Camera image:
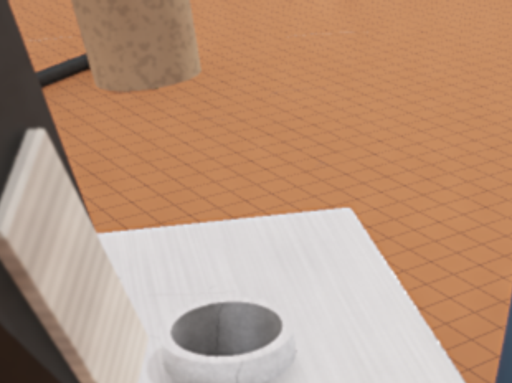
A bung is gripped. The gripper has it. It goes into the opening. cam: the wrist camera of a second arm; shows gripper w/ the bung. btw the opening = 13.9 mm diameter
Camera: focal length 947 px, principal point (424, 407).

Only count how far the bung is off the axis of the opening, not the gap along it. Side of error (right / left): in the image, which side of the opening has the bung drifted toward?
Left
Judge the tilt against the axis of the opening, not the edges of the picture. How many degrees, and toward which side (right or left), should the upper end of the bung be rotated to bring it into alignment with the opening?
5.1° to the right
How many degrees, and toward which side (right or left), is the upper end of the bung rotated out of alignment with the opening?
5.1° to the left
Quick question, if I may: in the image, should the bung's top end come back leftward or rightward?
It should come back 5.1° rightward.
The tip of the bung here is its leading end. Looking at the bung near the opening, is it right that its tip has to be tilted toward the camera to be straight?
No
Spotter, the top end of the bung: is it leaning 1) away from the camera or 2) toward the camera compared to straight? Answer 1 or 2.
1
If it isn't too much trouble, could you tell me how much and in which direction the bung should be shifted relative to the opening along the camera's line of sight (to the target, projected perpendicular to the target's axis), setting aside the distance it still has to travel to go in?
8.1 mm toward the camera
